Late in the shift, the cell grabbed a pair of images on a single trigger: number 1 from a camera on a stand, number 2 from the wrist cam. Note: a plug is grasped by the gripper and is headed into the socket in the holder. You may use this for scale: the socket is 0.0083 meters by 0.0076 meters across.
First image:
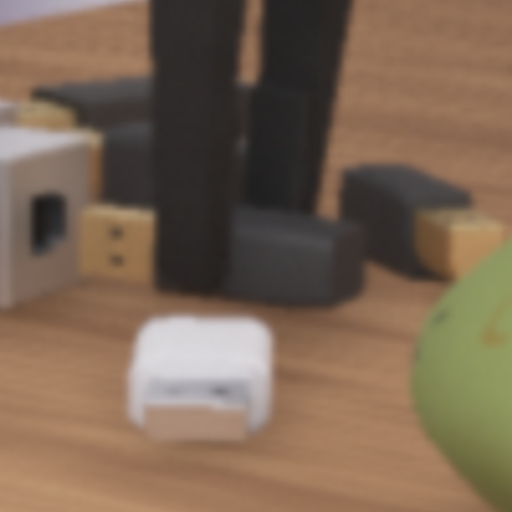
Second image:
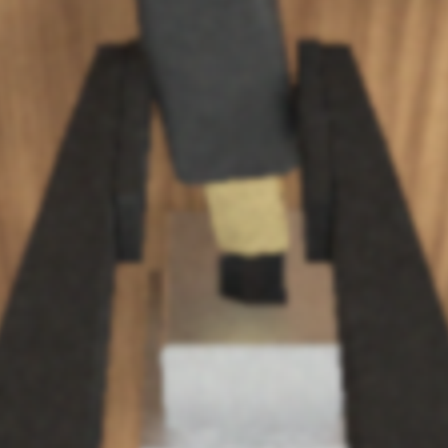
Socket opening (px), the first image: [48, 222]
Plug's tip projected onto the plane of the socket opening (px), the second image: [252, 267]
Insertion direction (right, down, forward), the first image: [-0.81, -0.07, 0.59]
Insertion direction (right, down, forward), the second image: [0.00, 0.74, 0.68]

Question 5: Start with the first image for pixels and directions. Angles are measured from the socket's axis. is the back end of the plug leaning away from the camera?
yes

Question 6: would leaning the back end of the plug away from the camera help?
no
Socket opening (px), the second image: [251, 275]

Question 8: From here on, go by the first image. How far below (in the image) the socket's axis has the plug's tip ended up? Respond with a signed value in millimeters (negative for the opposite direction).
1.1

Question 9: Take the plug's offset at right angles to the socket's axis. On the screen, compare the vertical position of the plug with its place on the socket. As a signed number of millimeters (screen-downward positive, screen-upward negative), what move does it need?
-1.1 mm
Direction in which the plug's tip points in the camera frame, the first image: [-0.89, -0.06, 0.46]
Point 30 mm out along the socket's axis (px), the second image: [256, 71]
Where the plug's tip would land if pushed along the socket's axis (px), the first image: [48, 230]
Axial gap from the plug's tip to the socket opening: 6.8 mm
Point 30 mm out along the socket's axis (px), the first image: [237, 250]
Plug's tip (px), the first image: [90, 237]
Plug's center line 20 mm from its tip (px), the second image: [225, 89]

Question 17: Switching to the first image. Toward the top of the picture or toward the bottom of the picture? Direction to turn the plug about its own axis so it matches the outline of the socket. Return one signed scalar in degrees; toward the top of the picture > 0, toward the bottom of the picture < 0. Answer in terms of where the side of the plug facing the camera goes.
0
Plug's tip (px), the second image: [253, 226]
